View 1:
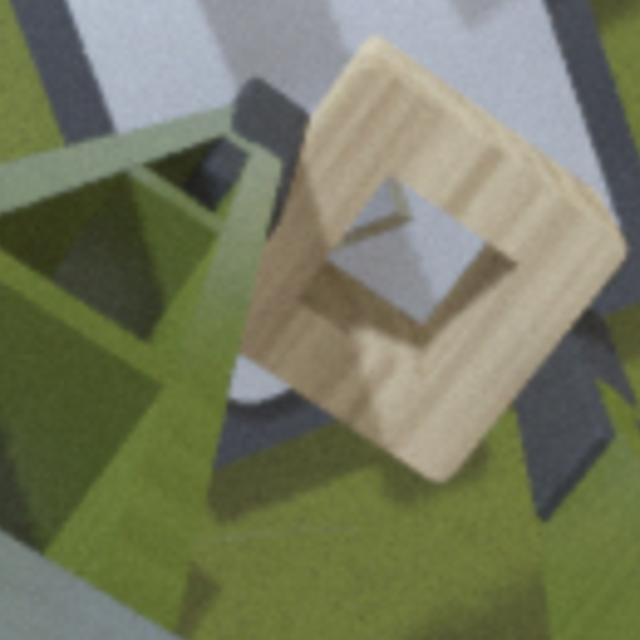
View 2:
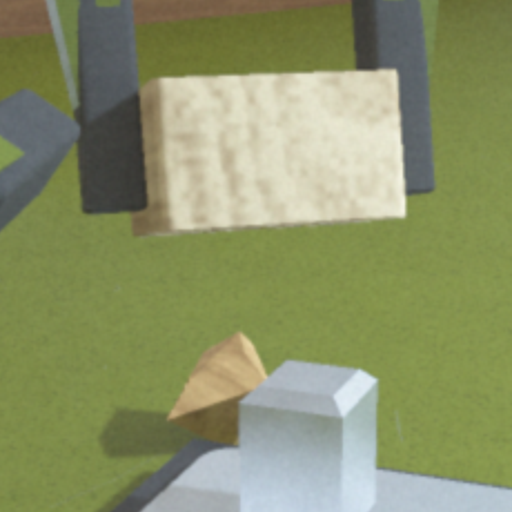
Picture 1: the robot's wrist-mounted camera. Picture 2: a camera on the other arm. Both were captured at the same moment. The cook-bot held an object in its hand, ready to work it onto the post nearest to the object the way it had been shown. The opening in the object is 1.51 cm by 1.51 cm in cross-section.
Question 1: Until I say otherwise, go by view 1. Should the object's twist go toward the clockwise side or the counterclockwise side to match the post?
clockwise

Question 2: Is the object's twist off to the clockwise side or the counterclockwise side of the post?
counterclockwise

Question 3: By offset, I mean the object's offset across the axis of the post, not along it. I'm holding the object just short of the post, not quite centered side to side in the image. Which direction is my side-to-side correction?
Leftward.

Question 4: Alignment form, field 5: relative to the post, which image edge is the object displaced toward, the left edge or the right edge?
Right edge

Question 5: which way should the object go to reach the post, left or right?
left

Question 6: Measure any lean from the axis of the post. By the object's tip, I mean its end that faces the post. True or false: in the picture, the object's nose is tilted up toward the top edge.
True

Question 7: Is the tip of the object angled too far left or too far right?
Too far right

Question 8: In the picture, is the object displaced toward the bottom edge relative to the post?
Yes

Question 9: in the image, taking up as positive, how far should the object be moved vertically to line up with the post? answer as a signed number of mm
+4.3 mm

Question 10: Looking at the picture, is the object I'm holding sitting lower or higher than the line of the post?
lower
